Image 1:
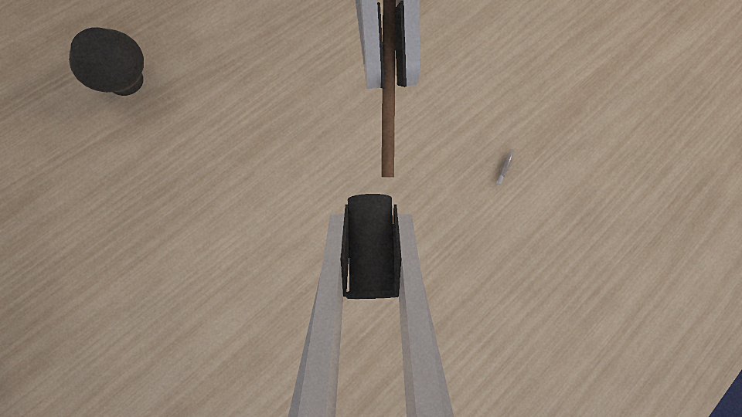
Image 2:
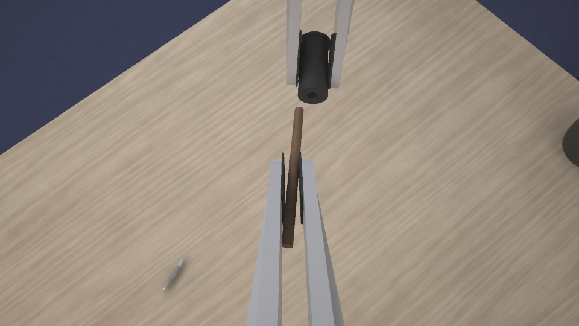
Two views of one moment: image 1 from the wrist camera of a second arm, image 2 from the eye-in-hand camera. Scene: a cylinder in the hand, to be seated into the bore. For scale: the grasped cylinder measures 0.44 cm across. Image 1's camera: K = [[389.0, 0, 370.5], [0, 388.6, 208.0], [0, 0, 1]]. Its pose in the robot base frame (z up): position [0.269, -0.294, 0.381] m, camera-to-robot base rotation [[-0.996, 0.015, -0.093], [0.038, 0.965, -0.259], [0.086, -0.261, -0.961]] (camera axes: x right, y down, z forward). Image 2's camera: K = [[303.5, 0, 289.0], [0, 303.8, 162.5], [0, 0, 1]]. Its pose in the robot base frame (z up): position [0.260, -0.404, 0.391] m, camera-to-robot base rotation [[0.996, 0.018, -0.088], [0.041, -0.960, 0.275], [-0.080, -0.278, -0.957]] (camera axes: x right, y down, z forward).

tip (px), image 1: (387, 176)
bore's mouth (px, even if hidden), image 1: (369, 198)
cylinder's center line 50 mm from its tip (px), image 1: (389, 29)
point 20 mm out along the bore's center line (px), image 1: (367, 142)
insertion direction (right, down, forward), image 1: [0.03, 0.98, -0.19]
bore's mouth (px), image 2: (312, 96)
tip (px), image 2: (299, 109)
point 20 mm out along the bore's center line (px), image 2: (311, 132)
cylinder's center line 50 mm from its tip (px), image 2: (290, 204)
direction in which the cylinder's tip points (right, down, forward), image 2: [0.08, -0.84, 0.53]
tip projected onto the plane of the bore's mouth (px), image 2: (299, 96)
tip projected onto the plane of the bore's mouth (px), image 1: (388, 198)
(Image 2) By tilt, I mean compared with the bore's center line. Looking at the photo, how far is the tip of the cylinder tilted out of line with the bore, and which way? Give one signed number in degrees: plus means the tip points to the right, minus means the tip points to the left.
2°
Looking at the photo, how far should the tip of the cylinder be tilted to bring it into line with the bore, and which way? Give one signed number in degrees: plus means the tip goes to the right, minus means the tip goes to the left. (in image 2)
-2°
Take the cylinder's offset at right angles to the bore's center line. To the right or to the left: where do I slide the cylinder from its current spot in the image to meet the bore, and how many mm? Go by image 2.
To the right, 6 mm
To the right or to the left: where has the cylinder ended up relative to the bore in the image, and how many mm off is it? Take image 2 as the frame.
To the left, 6 mm
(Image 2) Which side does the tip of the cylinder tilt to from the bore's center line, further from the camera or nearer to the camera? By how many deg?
further, 12°
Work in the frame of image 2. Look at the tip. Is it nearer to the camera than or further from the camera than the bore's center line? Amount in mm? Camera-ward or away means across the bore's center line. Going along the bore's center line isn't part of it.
further, 1 mm
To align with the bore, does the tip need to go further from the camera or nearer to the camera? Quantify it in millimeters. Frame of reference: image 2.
nearer, 1 mm
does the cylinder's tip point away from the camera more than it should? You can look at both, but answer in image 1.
yes
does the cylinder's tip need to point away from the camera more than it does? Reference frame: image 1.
no
